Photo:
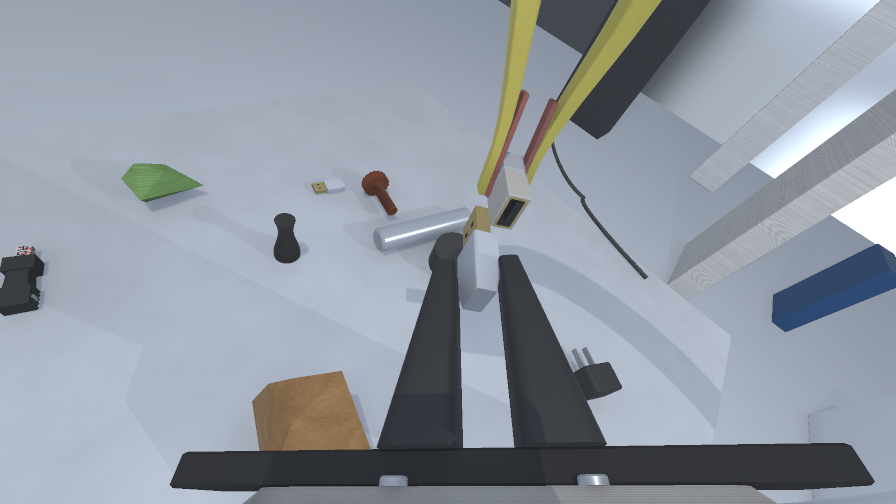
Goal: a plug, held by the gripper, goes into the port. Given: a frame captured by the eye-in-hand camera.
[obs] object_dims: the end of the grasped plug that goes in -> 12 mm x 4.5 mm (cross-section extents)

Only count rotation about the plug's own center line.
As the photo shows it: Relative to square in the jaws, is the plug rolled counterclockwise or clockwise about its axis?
Clockwise
